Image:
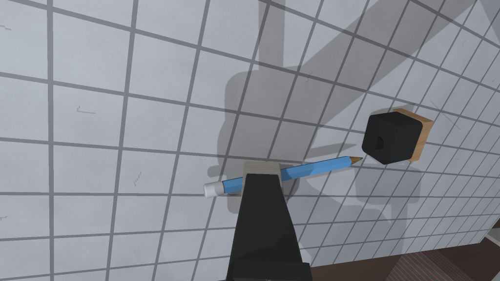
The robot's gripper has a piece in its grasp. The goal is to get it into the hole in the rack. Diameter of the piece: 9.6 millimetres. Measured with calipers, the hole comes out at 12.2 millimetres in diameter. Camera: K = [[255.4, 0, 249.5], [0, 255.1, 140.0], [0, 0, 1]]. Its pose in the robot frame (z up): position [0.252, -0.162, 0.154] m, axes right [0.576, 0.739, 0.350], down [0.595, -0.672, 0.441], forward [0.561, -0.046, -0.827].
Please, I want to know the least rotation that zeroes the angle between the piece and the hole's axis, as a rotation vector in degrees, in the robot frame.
[0, 0, 0]
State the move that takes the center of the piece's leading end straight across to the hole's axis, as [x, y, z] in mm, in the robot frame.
[-8.1, 6.6, -2.4]
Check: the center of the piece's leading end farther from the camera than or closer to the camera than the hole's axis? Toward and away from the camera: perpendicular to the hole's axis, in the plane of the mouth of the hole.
Farther
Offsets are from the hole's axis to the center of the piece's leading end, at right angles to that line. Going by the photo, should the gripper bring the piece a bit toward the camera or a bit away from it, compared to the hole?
A bit toward the camera, 4.4 mm.
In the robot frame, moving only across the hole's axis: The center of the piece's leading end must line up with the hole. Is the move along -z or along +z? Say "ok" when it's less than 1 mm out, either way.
-z
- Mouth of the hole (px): (377, 142)
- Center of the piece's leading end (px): (362, 158)
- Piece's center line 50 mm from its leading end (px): (310, 168)
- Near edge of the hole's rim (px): (383, 141)
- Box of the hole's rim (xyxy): [372, 135, 383, 150]
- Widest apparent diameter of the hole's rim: 15 px
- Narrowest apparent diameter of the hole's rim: 11 px
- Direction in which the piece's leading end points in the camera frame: [0.94, -0.15, 0.32]
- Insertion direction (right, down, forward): [0.94, -0.15, 0.32]
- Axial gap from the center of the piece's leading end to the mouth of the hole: 1.49 cm
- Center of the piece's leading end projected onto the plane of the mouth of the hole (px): (376, 155)
